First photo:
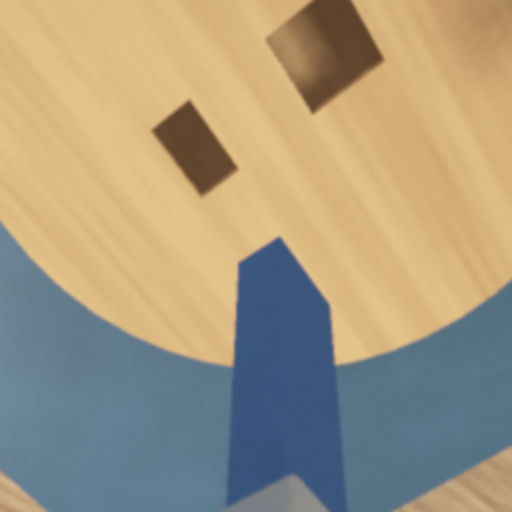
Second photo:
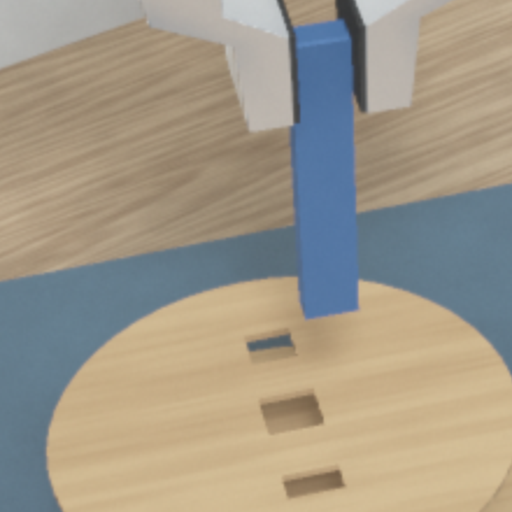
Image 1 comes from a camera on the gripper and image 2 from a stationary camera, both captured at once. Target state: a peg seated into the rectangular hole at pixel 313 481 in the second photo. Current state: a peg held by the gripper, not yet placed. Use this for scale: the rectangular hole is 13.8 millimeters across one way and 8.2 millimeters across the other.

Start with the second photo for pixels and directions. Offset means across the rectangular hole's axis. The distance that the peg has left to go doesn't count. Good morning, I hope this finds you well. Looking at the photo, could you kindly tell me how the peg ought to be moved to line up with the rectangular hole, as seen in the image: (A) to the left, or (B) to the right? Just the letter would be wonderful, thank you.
A

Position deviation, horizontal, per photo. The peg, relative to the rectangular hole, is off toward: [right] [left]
Right

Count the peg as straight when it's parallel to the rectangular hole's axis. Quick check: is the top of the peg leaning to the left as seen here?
No.

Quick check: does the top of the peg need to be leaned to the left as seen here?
Yes.

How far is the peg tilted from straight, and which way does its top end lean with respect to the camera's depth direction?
6 degrees, top end toward the camera

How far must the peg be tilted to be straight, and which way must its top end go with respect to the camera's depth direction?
6 degrees, top end away from the camera

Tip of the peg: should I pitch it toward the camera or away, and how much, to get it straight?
Toward, 6°

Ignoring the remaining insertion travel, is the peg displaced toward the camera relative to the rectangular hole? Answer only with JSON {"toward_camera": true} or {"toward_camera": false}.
{"toward_camera": false}

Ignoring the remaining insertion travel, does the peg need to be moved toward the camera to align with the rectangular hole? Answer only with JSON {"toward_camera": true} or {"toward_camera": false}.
{"toward_camera": true}

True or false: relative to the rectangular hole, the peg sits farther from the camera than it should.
True
